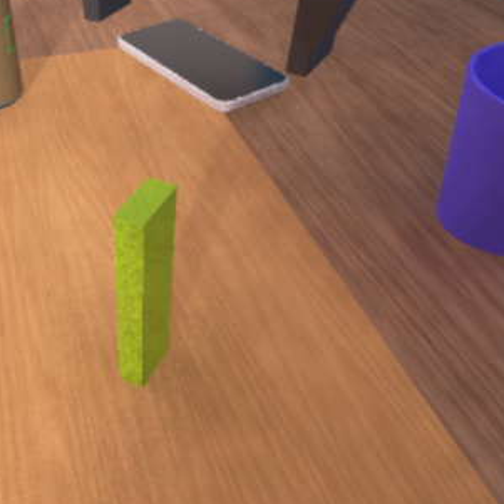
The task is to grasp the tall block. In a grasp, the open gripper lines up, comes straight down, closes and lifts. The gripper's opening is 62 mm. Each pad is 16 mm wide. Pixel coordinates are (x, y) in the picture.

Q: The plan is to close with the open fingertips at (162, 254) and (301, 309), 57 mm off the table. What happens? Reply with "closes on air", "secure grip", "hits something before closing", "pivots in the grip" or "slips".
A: hits something before closing
